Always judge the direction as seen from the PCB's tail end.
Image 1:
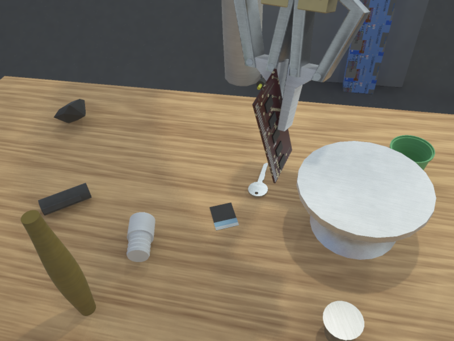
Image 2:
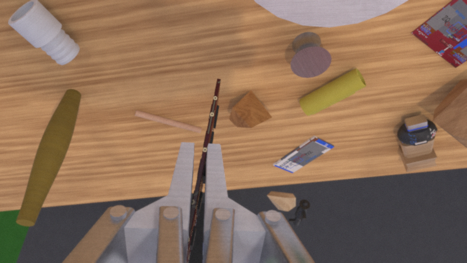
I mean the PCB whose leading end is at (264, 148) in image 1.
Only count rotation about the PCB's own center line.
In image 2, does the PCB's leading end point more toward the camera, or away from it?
Away
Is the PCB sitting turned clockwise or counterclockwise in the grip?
Clockwise
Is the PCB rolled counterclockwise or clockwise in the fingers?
Clockwise
